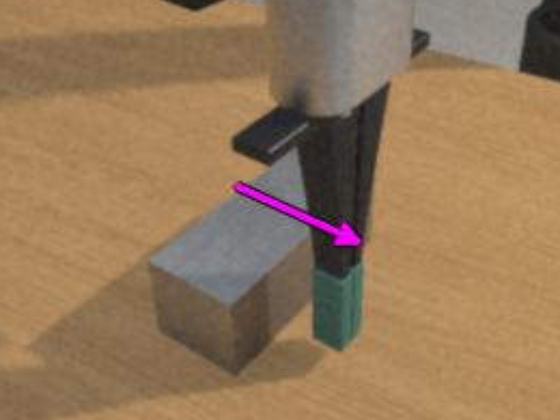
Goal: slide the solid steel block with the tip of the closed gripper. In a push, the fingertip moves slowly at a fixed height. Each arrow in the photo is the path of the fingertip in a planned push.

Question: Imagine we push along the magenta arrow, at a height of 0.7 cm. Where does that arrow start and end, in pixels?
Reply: From (238, 186) to (356, 241)

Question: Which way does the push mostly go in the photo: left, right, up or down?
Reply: right

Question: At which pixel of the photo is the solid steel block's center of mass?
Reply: (271, 249)

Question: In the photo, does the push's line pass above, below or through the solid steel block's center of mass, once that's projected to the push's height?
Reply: Above it

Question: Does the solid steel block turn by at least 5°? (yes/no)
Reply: yes
